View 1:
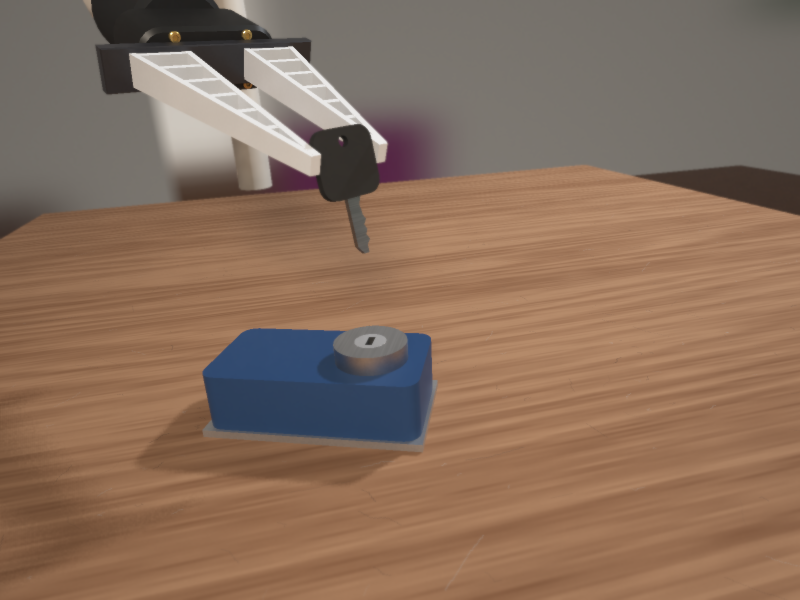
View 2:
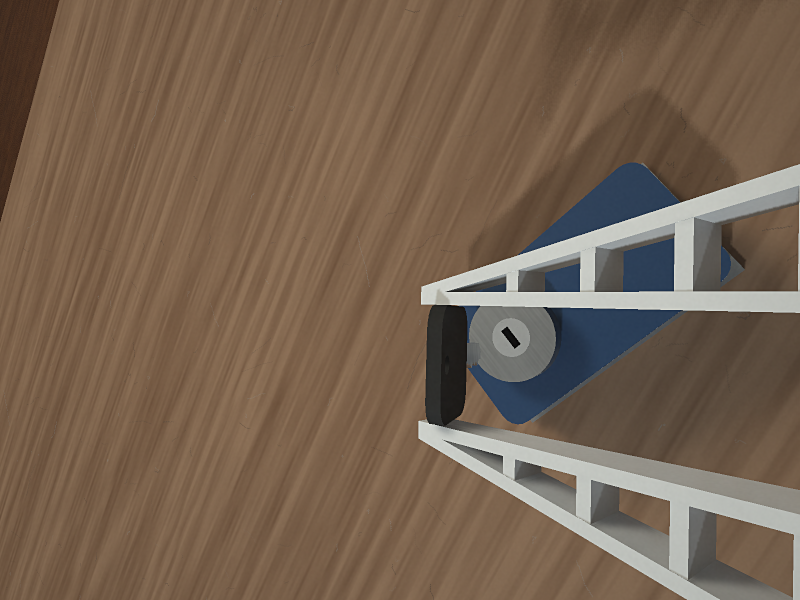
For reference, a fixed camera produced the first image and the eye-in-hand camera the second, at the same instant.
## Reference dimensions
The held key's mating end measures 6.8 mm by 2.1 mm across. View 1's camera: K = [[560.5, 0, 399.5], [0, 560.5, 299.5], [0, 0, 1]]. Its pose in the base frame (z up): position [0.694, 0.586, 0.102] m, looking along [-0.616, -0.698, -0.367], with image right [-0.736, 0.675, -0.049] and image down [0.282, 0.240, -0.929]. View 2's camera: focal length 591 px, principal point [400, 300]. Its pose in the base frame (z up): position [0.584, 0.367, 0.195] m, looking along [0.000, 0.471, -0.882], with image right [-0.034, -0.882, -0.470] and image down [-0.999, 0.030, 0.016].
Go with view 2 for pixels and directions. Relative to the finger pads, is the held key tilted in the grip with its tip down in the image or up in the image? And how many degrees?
Down, 2 deg

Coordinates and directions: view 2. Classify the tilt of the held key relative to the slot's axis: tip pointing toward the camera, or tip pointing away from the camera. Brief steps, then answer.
Tip at [476, 354]
30 mm back along its center line: [451, 361]
If it were straight, that would be at [430, 367]
The difference has a component of 21.4 px toward the camera
At about 3.98 px/mm, that's 21.4 / 3.98 = 5.4 mm
Its back end leans asin(5.4 / 30) = 10° that way, so its tip points away from the camera
Answer: Away

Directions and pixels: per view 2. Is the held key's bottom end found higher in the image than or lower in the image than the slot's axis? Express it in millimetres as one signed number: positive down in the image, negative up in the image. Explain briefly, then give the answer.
Tip at [476, 354], slot at [510, 337]
Gap along the axis ≈ 35.6 mm
Pushed straight in, it lands at [515, 344]
Its miss has a component of 7.6 px down in the image
Scale that way ≈ 3.07 px/mm
Offset = 7.6 / 3.07 = 2.5 mm
Answer: 2.5

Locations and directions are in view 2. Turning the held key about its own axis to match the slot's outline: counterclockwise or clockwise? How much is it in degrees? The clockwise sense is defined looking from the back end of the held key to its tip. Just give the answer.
Counterclockwise, 40 deg

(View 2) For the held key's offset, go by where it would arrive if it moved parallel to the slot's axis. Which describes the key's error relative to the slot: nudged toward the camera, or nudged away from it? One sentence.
It's nudged toward the camera.

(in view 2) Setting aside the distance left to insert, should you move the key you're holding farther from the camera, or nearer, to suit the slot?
Farther
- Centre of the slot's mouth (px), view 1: [370, 340]
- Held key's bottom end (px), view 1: [365, 252]
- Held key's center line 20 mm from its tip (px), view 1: [354, 200]
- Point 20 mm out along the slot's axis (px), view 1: [366, 293]
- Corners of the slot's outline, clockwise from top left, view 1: [369, 336], [375, 337], [371, 345], [364, 344]
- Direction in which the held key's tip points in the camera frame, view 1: [0.20, 0.94, 0.27]
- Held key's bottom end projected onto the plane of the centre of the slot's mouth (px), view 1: [372, 338]

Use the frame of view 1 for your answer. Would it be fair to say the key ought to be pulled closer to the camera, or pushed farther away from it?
pulled

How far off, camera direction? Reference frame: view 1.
2.5 mm too far from the camera.
